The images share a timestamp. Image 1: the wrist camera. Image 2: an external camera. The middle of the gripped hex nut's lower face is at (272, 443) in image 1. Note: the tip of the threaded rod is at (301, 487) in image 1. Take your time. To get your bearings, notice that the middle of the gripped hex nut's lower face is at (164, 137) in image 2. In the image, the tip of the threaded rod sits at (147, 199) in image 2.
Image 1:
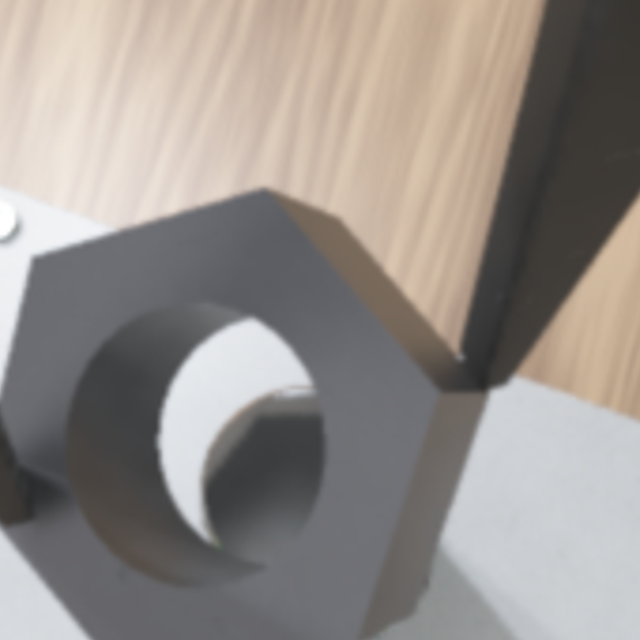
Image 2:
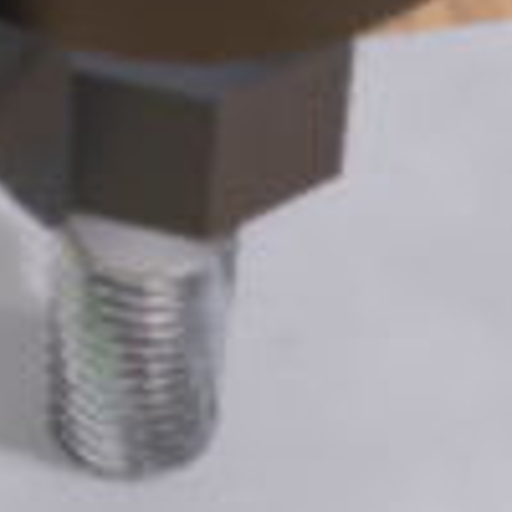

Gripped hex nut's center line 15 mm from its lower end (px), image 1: (215, 447)
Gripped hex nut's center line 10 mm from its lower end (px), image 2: (169, 69)
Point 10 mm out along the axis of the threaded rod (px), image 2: (150, 151)
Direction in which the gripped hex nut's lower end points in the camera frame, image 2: [-0.05, 0.78, 0.62]
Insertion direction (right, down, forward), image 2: [-0.02, 0.54, 0.84]
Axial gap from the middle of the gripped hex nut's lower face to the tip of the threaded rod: 14 mm
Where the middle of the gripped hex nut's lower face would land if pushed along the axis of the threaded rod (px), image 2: (159, 203)
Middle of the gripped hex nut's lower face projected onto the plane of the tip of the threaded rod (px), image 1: (292, 475)

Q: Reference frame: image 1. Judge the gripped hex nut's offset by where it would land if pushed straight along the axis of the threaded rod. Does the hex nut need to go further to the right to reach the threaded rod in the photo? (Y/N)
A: Y

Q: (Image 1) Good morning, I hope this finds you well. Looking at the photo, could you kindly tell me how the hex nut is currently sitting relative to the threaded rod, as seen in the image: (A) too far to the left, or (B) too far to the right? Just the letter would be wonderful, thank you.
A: A

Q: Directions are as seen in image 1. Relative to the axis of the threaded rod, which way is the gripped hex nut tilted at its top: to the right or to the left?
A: Left

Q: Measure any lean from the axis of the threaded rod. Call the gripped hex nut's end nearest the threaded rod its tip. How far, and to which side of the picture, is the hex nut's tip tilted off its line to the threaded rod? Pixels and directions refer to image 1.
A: 11° to the right

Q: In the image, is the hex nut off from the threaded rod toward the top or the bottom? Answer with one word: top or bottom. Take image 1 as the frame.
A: top

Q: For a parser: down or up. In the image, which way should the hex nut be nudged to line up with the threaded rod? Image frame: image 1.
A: down

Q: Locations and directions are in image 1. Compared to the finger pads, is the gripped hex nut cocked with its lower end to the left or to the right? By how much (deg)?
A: 28° right

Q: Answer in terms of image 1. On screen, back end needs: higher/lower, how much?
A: Higher, 15°

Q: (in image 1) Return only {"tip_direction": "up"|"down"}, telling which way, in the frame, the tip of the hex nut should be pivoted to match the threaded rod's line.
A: {"tip_direction": "down"}

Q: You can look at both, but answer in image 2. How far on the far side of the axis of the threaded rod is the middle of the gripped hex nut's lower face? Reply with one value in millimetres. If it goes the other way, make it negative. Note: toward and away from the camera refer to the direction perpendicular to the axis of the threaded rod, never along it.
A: -1

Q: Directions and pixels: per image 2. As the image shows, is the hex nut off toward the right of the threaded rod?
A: Yes
